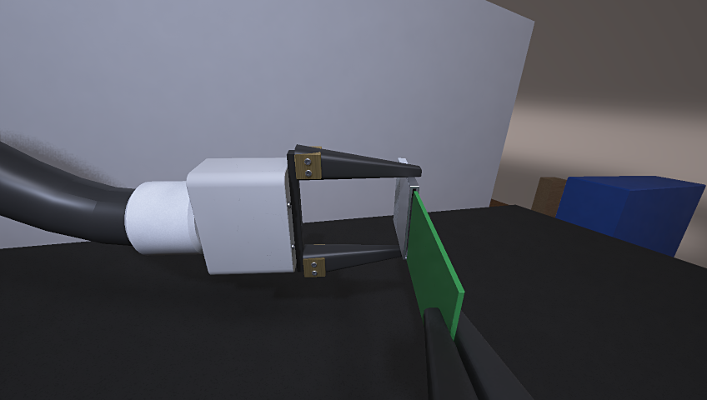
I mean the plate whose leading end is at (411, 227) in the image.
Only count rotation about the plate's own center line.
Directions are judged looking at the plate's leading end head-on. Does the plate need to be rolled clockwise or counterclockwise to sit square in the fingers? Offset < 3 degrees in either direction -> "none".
none
